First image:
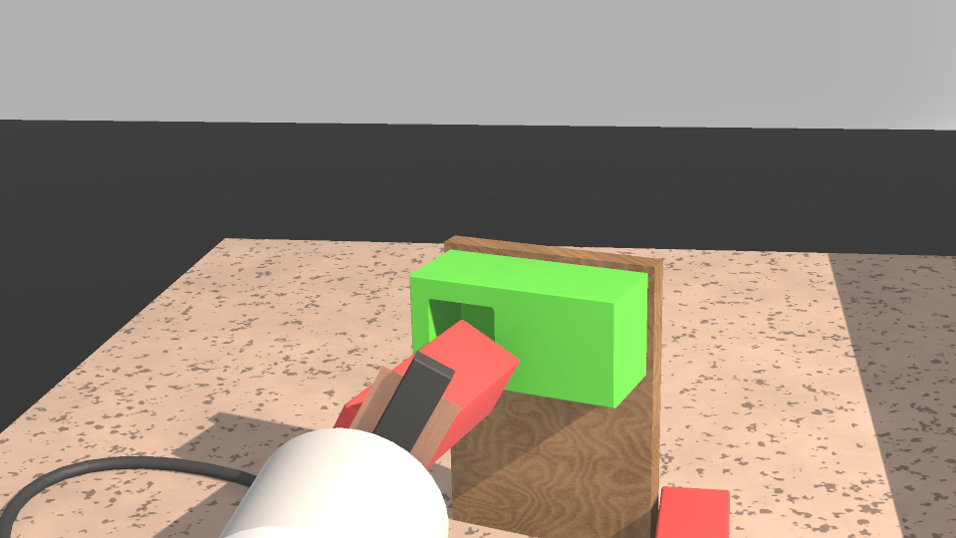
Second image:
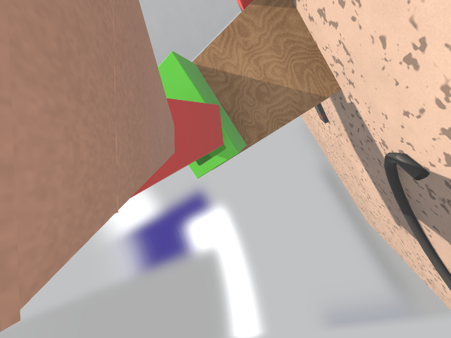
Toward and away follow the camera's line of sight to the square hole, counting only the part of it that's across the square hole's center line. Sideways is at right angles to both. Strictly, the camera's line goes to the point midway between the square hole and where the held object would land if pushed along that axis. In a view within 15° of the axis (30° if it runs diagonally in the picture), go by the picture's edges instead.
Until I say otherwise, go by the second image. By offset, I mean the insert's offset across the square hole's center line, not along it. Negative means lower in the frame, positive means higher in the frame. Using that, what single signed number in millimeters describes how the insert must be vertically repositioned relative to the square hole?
-11 mm
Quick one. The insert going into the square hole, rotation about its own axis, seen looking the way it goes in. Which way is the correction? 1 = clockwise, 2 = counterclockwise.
2
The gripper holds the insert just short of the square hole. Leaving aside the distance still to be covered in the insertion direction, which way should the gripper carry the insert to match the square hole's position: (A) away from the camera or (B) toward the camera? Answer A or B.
A
